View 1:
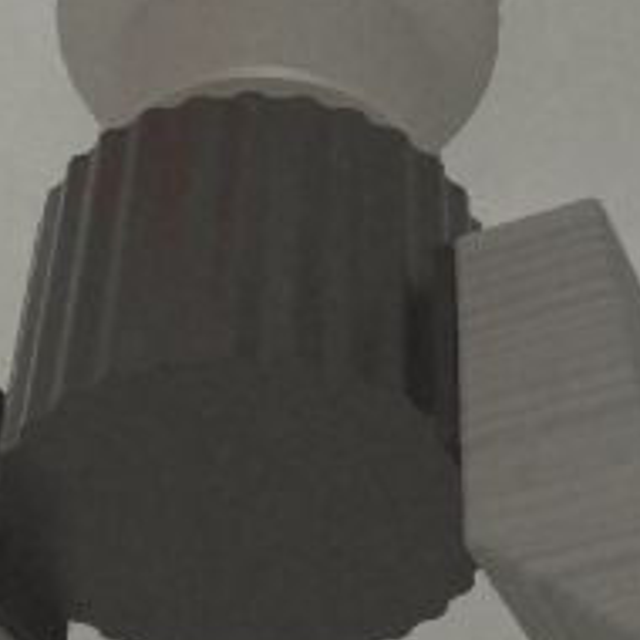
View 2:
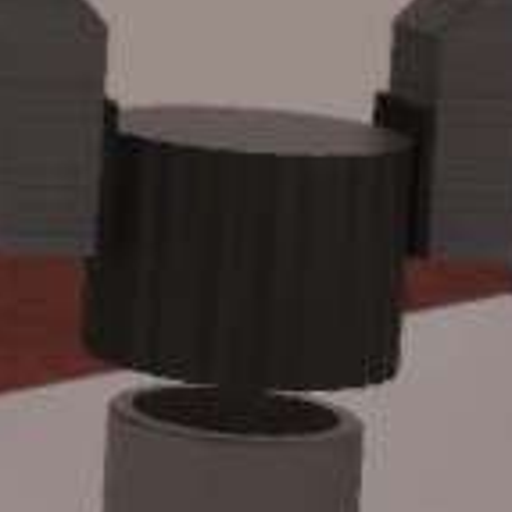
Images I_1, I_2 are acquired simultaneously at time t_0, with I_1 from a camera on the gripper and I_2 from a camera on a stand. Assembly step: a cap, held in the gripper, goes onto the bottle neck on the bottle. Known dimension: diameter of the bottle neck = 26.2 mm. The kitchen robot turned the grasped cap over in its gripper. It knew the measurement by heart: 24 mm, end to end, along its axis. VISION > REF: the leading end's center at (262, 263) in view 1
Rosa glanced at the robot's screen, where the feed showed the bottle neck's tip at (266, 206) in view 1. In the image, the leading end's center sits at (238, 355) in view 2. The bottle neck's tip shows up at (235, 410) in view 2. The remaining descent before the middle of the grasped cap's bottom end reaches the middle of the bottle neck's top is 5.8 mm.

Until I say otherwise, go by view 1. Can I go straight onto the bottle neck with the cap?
Yes. It's lined up and straight, so slide it straight on.
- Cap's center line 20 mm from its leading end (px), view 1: (248, 479)
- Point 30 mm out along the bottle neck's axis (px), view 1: (243, 530)
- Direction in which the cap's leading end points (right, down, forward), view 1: [-0.02, -0.71, 0.70]
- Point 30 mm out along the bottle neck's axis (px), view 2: (251, 124)
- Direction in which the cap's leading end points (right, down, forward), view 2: [-0.05, 1.00, 0.04]
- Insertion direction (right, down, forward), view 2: [-0.05, 1.00, 0.04]
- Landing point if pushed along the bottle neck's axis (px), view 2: (235, 411)
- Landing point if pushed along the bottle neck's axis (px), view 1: (266, 208)
